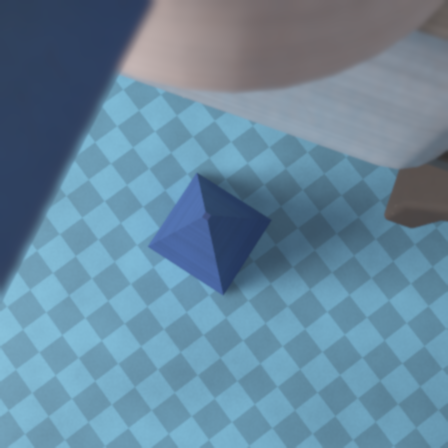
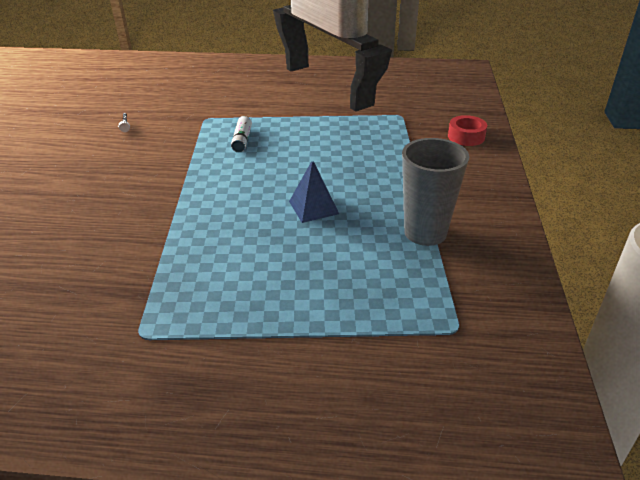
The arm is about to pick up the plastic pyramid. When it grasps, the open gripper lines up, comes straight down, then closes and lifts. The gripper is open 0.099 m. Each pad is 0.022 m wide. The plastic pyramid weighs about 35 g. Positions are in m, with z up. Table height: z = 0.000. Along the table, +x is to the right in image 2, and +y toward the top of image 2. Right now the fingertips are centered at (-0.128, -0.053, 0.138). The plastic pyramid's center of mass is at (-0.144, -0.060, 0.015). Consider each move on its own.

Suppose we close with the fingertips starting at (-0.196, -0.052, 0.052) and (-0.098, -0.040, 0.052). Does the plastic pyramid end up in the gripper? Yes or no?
No

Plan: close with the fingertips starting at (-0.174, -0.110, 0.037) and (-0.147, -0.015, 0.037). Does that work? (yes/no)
no

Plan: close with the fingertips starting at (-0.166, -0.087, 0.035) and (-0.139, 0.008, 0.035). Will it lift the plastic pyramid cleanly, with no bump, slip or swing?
No.

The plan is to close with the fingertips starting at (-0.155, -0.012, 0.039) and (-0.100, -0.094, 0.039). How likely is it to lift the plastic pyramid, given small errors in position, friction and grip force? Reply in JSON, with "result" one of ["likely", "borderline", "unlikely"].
{"result": "borderline"}

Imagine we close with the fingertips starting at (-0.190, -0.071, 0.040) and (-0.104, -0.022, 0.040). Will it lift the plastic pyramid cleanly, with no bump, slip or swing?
Yes

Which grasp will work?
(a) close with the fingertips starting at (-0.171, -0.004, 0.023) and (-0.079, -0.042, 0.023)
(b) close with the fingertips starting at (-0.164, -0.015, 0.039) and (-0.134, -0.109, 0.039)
(b)

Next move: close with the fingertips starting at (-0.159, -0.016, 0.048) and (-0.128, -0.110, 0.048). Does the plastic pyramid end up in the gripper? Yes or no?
Yes

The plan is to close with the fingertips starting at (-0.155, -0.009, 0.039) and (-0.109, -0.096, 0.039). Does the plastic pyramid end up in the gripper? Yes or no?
Yes

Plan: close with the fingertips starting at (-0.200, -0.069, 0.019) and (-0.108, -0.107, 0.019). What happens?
It slips out as the fingers close.

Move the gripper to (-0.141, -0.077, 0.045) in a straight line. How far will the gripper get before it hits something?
All the way
